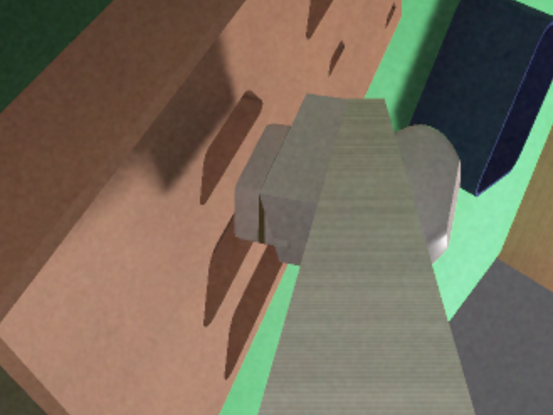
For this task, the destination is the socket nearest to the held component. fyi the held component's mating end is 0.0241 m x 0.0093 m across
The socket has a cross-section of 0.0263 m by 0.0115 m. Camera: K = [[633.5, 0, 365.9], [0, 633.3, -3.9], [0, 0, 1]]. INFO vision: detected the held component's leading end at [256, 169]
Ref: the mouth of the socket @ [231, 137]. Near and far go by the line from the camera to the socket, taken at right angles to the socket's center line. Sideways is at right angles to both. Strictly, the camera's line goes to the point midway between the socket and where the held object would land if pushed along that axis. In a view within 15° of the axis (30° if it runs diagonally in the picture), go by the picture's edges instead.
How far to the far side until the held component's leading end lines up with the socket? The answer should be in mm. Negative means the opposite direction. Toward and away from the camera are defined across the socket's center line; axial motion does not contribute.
4.6
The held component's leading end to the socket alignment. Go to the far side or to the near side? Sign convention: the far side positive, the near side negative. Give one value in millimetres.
4.6
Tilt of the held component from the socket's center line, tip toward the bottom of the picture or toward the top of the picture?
down
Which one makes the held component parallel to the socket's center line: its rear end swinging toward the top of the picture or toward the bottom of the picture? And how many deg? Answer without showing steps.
7 degrees down
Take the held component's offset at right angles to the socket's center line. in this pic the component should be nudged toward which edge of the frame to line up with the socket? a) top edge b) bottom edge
a
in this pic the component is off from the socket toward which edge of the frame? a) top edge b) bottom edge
b
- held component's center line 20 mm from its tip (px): [358, 186]
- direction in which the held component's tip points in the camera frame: [-0.96, -0.09, 0.26]
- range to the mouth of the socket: 13.3 cm
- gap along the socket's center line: 8.8 mm
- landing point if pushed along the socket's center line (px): [214, 156]
